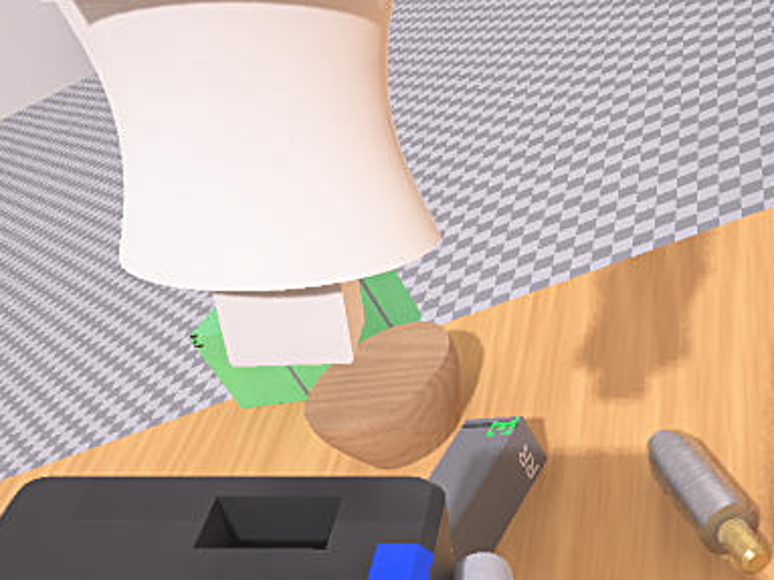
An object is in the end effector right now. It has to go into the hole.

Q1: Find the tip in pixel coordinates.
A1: [299, 345]
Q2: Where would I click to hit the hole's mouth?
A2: [269, 521]
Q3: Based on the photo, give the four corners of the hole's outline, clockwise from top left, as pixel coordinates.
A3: [216, 496], [343, 496], [325, 549], [192, 548]
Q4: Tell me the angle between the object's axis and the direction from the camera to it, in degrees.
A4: 60.2
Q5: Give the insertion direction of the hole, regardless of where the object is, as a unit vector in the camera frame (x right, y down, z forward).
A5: [0.07, 0.80, 0.60]
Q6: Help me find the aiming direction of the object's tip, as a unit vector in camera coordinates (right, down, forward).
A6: [0.07, 0.79, 0.60]
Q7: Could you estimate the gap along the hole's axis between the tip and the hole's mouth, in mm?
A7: 8.5
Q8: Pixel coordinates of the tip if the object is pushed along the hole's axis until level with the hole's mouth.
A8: [314, 424]
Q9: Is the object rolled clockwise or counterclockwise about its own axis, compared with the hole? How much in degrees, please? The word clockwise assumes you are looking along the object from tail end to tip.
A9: 2.2° counterclockwise
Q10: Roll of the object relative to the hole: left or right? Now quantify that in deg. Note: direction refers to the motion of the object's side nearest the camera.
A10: 2.2° right
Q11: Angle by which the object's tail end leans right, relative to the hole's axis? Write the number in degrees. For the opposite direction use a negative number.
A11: -0.2
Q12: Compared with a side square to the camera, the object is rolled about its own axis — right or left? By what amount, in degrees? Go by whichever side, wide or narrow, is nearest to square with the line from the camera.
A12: 16.4° left
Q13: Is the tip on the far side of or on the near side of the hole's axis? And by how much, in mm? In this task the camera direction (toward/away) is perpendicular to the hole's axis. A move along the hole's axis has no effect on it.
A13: 13.4 mm to the far side
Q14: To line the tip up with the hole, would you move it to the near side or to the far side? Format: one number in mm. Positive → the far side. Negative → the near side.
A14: -13.4
